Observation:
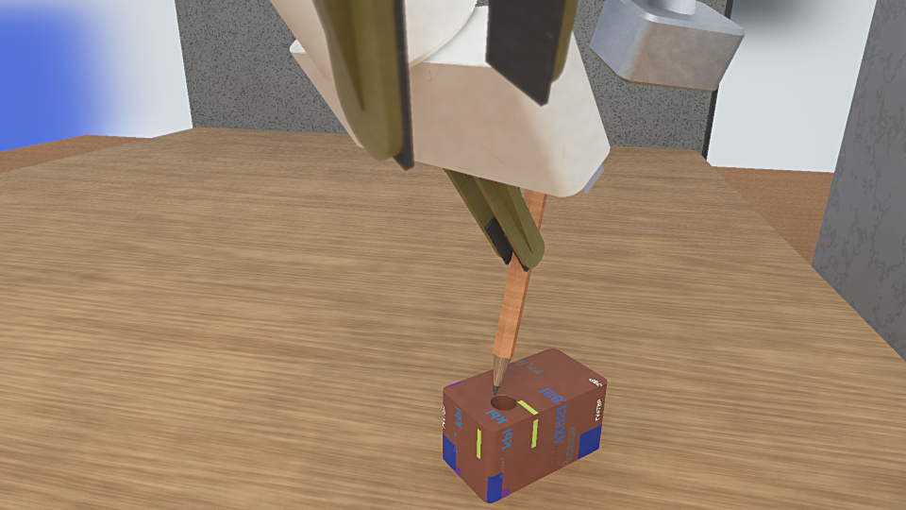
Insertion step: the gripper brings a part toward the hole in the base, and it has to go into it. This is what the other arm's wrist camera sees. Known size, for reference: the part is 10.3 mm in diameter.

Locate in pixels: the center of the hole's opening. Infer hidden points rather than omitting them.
(503, 402)
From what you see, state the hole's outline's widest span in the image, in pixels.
26 px
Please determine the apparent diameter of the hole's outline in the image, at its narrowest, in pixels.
15 px
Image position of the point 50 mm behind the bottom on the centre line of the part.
(515, 295)
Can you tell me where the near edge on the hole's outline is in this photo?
(503, 410)
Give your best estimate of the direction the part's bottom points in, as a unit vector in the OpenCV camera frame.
[-0.18, 0.97, 0.16]
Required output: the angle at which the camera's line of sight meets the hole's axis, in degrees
56°
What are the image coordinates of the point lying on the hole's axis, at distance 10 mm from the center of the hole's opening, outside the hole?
(504, 384)
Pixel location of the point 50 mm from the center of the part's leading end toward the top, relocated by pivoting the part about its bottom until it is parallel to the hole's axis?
(498, 300)
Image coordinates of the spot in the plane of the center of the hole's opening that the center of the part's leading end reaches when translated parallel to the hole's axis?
(494, 397)
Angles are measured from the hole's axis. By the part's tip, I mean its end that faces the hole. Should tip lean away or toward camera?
away
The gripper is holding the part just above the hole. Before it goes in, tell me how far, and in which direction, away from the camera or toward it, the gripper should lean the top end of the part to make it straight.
12 degrees, toward the camera
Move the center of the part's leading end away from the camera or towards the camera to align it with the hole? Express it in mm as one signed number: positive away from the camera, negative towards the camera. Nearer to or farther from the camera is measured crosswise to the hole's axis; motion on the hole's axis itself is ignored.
-3.8
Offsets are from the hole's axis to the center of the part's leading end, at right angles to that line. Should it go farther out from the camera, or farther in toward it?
Farther in toward the camera, 3.8 mm.
